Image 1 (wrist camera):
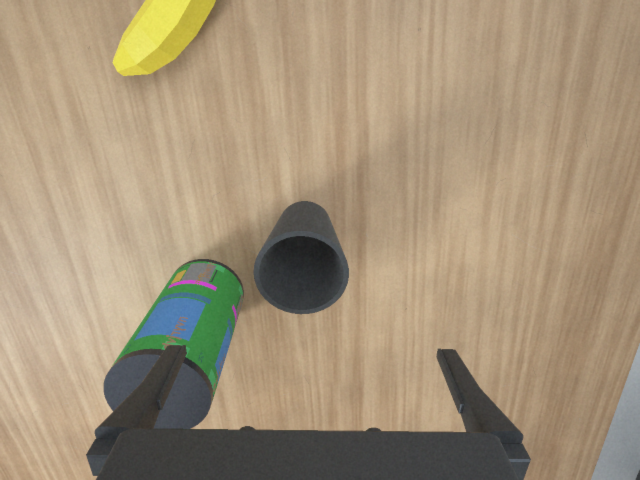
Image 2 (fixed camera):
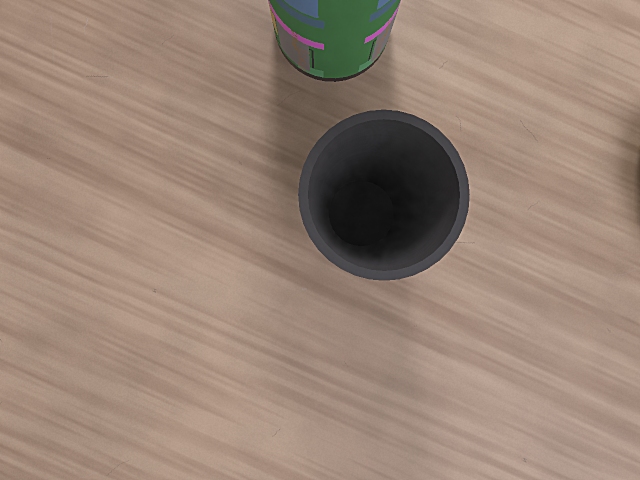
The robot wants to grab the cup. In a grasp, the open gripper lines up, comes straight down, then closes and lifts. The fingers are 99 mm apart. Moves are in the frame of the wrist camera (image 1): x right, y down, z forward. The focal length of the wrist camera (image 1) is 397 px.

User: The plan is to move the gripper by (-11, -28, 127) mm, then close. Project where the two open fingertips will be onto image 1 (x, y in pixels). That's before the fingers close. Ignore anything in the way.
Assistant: (230, 260) and (369, 263)

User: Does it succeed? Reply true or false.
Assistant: true
